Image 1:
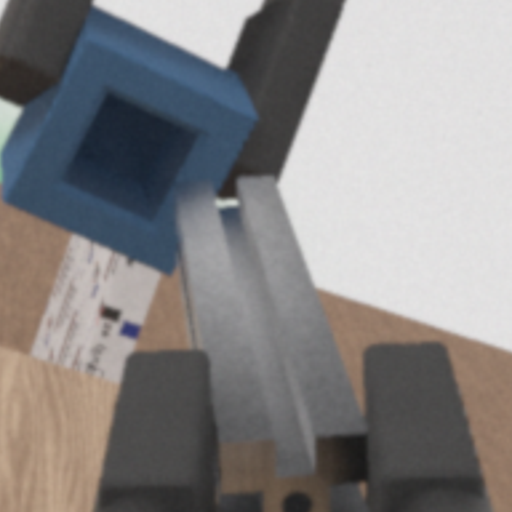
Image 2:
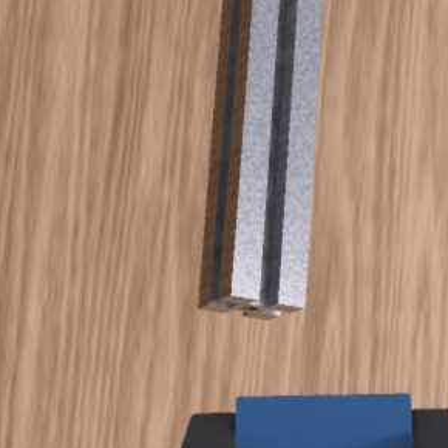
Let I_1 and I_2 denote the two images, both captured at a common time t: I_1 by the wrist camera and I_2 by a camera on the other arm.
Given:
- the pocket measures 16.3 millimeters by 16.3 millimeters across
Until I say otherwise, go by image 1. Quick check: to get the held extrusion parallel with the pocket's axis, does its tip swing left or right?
Left
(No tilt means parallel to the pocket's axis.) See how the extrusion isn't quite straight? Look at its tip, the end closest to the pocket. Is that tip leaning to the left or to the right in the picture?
Right
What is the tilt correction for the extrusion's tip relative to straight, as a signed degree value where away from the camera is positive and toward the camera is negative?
-4°
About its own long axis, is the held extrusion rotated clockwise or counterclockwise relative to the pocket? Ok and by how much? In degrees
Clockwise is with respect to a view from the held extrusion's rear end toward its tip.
Counterclockwise, 30°
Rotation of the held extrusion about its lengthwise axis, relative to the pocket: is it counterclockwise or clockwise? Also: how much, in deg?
Counterclockwise, 30°
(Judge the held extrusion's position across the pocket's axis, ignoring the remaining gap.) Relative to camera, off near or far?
Far
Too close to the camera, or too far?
Too far.
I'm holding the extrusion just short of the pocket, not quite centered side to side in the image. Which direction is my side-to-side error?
Rightward.
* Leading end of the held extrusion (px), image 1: (225, 227)
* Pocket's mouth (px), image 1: (130, 160)
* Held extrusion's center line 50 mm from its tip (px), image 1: (257, 350)
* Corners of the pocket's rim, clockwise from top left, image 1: (107, 94), (200, 137), (153, 225), (61, 183)
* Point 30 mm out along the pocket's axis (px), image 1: (147, 228)
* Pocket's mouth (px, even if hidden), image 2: (323, 407)
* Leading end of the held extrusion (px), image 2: (250, 308)
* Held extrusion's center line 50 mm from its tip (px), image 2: (267, 60)
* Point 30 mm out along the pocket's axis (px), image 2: (320, 252)
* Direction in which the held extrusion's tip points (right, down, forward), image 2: [-0.05, 0.98, -0.19]
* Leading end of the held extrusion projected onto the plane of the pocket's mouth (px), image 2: (250, 407)
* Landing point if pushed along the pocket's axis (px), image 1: (210, 185)
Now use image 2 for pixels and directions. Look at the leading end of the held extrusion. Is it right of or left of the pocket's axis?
Left
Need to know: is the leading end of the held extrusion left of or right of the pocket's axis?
Left
